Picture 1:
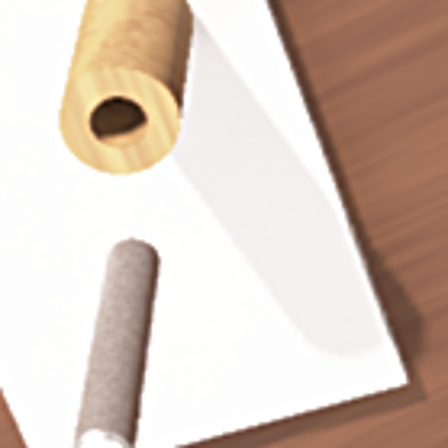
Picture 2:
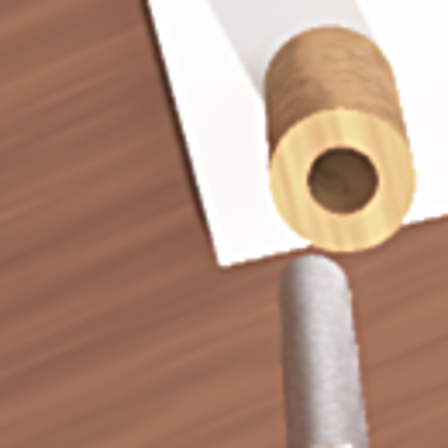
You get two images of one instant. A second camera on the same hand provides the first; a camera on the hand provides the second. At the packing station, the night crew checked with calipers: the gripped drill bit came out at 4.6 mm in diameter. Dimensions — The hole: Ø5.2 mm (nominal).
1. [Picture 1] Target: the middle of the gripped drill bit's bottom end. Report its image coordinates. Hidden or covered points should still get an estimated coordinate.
(133, 259)

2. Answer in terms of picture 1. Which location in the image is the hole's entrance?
(118, 122)

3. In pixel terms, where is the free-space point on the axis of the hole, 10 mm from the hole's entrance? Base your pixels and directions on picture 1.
(108, 176)

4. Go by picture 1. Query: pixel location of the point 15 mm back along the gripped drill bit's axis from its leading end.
(117, 361)

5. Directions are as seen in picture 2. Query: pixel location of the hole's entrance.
(342, 180)

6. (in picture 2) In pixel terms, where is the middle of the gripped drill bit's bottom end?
(312, 287)

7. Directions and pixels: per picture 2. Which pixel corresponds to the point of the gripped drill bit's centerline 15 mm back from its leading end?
(321, 385)

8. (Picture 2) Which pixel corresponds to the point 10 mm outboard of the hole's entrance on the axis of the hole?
(349, 230)

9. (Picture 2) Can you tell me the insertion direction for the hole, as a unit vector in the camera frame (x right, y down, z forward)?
[0.06, -0.14, 0.99]

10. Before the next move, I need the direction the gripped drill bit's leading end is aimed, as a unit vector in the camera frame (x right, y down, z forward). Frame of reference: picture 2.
[0.06, -0.14, 0.99]

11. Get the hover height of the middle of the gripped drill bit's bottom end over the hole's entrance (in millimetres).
22

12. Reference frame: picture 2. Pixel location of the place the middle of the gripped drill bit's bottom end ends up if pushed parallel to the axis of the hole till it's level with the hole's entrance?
(301, 168)

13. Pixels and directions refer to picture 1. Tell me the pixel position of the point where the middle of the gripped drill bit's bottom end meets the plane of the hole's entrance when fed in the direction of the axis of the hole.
(154, 129)

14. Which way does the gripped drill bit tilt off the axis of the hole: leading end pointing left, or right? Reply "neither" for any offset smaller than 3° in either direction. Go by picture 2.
neither
